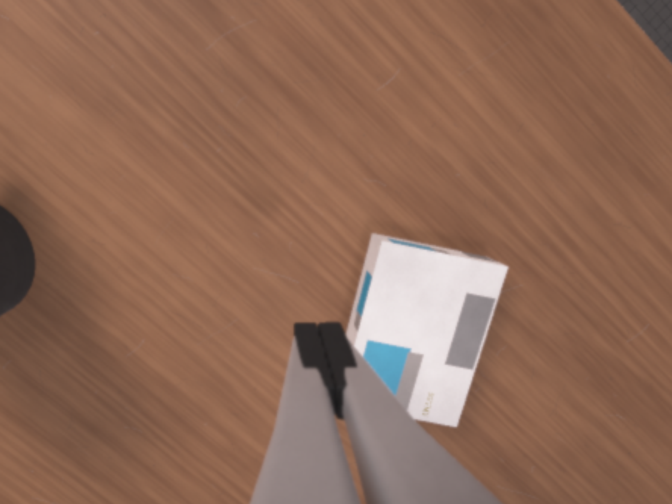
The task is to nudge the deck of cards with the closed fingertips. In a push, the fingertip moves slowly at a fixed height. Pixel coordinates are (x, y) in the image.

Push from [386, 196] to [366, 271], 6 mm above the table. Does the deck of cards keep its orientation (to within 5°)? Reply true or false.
false
